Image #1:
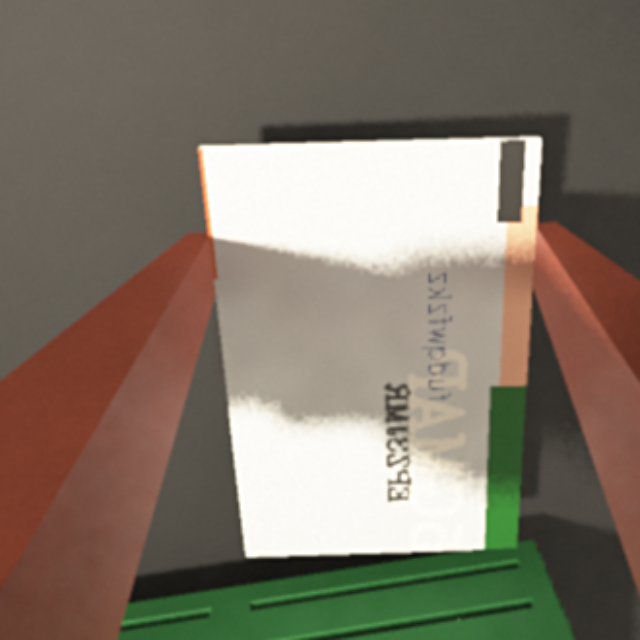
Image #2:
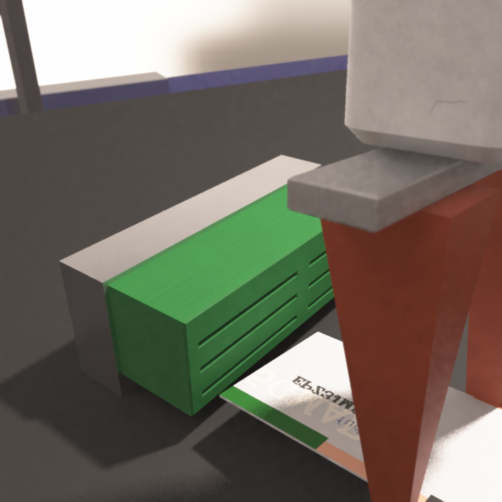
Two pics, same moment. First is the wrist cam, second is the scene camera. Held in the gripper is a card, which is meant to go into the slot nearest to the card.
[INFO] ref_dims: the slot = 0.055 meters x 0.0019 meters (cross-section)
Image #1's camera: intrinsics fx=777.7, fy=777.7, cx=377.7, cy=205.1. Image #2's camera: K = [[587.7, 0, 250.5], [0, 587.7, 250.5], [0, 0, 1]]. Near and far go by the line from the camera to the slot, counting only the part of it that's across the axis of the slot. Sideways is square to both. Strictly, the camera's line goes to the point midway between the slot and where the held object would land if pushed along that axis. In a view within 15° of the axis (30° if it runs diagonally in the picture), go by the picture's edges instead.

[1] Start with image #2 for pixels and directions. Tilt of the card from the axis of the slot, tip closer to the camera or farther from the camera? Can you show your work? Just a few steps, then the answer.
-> If it were straight, the card would be seen about 63° from end-on
It's seen about 57° from end-on
Its tail end leans 63 - 57 = 6° closer to the camera, so its tip points farther from the camera
=> farther
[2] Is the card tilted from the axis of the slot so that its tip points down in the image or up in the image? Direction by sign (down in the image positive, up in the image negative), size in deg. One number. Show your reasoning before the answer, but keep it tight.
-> Tip at (272, 361)
50 mm back along its center line: (396, 421)
If it were straight, that would be at (400, 424)
The difference has a component of 1.0 px up in the image
At about 3.28 px/mm, that's 1.0 / 3.28 = 0.3 mm
Its tail end leans asin(0.3 / 50) = 0° that way
=> 0
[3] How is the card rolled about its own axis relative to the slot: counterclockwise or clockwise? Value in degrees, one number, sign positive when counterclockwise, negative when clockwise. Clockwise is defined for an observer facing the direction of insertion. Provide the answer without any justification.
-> -6
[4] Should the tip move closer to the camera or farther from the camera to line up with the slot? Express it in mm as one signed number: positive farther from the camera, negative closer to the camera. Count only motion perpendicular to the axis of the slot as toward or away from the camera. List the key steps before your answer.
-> Image #2: tip at (272, 361), slot at (253, 352)
Image #1: tip at (381, 551), slot at (386, 584)
Let g be the gap along the axis, d the offset away from image #2's camera, and s the offset downward in image #2
s ≈ 0.0 mm
In image #2 it looks 7.5 mm out along the axis: 0.87 g + 0.49 d = 7.5
In image #1 it looks -0.2 mm across the axis (right is positive): -0.72 d + 0.7 s = -0.2
Solving: g = 8.5 mm, d = 0.3 mm
=> -0.3
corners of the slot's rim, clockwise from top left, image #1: (253, 602), (514, 560), (517, 567), (253, 609)
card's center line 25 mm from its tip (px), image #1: (378, 451)
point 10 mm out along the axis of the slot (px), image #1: (382, 545)
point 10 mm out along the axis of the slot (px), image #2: (275, 362)
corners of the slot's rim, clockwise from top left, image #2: (203, 390), (296, 315), (295, 319), (203, 395)
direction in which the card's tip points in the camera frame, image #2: [-0.74, -0.25, 0.63]
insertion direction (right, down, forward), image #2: [-0.78, -0.29, 0.55]
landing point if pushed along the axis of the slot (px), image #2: (254, 352)
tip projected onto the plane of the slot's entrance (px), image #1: (385, 584)
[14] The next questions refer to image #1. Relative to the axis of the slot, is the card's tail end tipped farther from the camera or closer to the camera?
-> closer
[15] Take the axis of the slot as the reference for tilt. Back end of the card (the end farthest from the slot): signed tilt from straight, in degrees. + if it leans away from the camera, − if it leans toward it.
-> -4°
